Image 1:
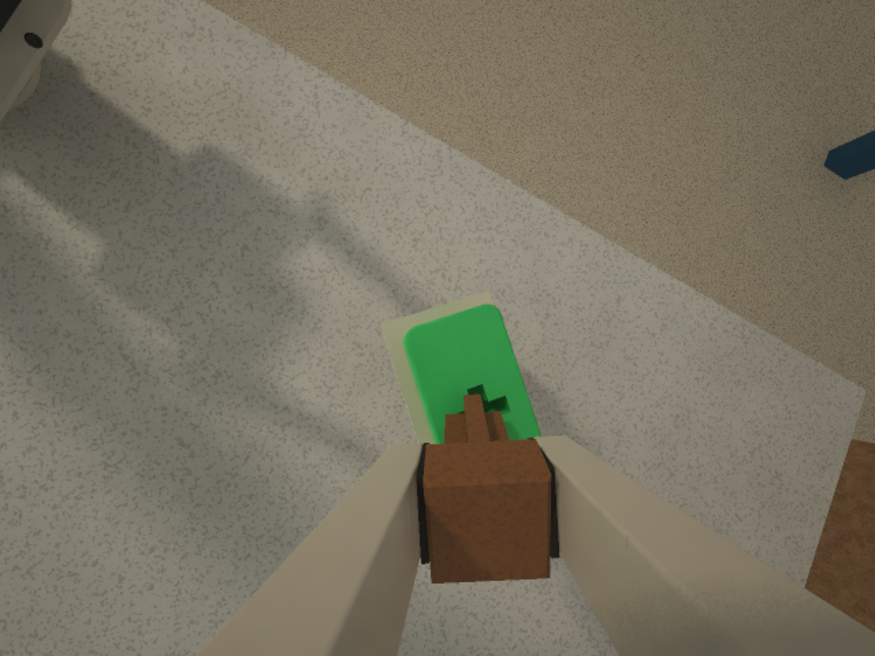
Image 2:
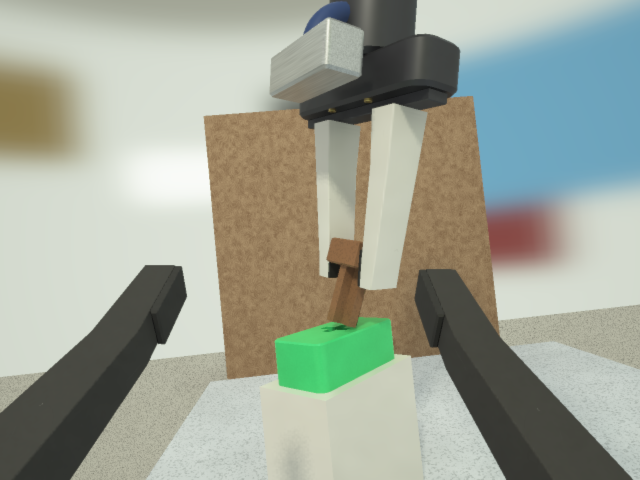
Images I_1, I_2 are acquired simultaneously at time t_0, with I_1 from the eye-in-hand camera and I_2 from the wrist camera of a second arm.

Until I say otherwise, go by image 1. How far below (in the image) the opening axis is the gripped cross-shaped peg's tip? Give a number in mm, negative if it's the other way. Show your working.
Tip at (473, 420), opening at (483, 412)
Gap along the axis ≈ 3.7 mm
Pushed straight in, it lands at (470, 418)
Its miss has a component of 5.3 px toward the bottom of the picture
Scale that way ≈ 2.75 px/mm
Offset = 5.3 / 2.75 = 1.9 mm
=> 1.9

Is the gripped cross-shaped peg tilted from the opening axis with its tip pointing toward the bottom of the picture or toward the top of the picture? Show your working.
Tip at (473, 420)
50 mm back along its center line: (488, 531)
If it were straight, that would be at (524, 462)
The difference has a component of 72.7 px toward the bottom of the picture
At about 4.59 px/mm, that's 72.7 / 4.59 = 15.8 mm
Its rear end leans asin(15.8 / 50) = 18° that way, so its tip points toward the top of the picture
=> Up

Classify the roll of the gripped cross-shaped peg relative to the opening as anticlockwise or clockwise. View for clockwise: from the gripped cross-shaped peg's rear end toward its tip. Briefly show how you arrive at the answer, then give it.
Across its tip, its midline runs from (445, 421) to (500, 418)
Matched to the opening, that would run from (446, 427) to (499, 413)
So it's rolled about 14° clockwise
=> Clockwise

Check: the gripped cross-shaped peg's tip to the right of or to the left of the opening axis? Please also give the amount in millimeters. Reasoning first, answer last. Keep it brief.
Tip at (473, 420), opening at (483, 412)
Gap along the axis ≈ 3.7 mm
Pushed straight in, it lands at (470, 418)
Its miss has a component of 12.7 px to the left
Scale that way ≈ 2.63 px/mm
Offset = 12.7 / 2.63 = 4.8 mm
=> 4.8 mm left

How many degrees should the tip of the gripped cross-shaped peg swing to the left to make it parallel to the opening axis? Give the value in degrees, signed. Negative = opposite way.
9

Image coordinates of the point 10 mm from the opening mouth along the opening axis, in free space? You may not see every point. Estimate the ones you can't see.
(490, 417)

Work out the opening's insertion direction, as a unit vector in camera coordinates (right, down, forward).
[-0.16, 0.08, 0.98]

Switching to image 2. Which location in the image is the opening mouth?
(335, 328)

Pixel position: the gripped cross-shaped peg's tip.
(341, 322)

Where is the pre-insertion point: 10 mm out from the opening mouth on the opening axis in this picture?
(334, 312)

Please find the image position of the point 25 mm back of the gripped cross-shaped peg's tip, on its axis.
(351, 284)

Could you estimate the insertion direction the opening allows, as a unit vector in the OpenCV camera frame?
[0.10, 0.99, -0.03]

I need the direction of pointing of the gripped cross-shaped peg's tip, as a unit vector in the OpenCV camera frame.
[-0.25, 0.96, -0.06]

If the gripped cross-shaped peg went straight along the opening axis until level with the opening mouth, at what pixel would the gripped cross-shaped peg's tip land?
(342, 328)

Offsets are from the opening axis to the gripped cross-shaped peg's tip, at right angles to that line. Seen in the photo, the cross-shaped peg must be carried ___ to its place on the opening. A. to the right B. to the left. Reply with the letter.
B
